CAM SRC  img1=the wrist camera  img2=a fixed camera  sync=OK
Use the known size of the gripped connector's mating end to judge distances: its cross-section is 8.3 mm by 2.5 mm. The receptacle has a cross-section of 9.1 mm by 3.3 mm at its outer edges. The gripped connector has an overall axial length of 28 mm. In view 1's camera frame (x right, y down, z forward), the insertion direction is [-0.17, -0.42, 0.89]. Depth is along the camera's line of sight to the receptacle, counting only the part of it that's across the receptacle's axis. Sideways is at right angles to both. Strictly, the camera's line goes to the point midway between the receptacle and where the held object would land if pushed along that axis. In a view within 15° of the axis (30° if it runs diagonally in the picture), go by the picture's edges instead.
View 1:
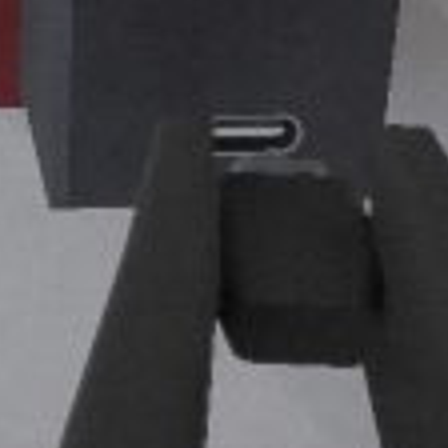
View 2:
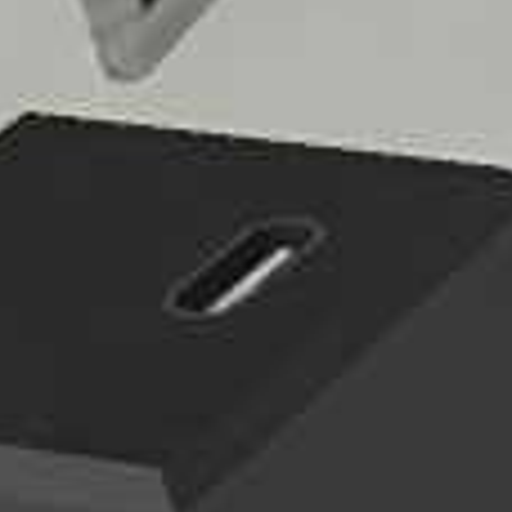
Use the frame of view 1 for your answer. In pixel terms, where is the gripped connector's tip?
(278, 170)
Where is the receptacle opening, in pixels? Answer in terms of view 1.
(251, 135)
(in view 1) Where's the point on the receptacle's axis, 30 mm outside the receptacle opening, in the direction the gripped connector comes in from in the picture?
(339, 288)
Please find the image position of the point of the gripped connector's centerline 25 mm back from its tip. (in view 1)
(300, 313)
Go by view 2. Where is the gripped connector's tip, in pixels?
(166, 32)
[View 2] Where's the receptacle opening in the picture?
(245, 266)
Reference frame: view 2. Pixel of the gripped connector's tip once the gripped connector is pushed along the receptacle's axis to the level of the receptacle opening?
(212, 266)
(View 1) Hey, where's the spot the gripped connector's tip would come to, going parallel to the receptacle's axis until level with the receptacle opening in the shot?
(248, 120)
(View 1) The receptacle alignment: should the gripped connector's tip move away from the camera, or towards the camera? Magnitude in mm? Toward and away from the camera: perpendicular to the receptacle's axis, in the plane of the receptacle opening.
Away, 1 mm
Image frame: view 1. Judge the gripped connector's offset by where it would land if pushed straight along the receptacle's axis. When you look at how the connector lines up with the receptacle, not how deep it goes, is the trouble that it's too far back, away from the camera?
No
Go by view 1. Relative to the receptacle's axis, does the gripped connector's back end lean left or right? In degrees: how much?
Left, 9°
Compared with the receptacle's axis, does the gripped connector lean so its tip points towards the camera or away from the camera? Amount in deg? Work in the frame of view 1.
Away, 5°
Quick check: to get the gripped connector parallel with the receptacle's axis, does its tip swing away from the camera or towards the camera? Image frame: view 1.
Towards
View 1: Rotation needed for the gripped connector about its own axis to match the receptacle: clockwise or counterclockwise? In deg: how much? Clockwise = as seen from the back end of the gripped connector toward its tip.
0°
